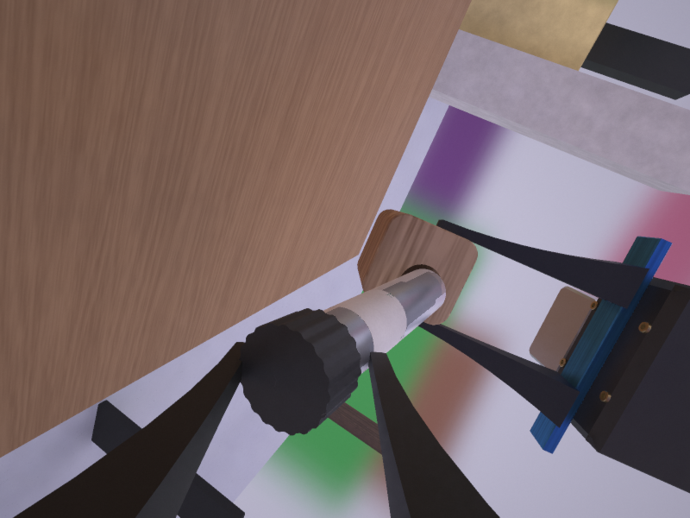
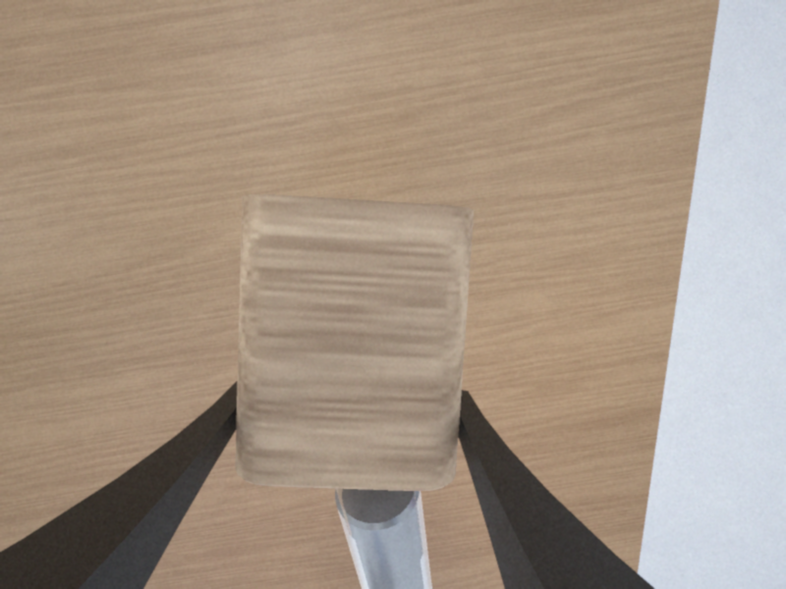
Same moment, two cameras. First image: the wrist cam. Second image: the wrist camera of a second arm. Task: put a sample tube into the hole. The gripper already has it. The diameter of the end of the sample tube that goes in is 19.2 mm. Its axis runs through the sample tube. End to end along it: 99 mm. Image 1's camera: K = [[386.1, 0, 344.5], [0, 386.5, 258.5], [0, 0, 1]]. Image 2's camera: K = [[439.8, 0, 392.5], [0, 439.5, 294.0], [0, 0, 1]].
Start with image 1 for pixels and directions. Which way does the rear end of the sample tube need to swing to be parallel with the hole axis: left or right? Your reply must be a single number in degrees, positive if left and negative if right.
-30

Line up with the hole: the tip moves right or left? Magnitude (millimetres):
0 mm

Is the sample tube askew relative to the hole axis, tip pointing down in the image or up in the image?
down

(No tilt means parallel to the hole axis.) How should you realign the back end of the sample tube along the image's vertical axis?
Tilt it down
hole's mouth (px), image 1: (420, 285)
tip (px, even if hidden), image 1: (424, 290)
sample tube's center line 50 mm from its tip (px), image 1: (377, 319)
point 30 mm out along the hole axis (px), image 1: (436, 304)
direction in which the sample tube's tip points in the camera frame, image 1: [0.48, -0.12, 0.87]
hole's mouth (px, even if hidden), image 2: (378, 446)
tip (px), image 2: (376, 485)
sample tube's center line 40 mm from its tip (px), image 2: (394, 572)
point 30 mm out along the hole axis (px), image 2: (371, 573)
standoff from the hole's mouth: 9 mm
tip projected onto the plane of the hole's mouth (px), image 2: (378, 446)
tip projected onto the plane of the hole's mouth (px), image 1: (419, 285)

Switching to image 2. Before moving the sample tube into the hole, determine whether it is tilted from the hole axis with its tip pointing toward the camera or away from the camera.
toward
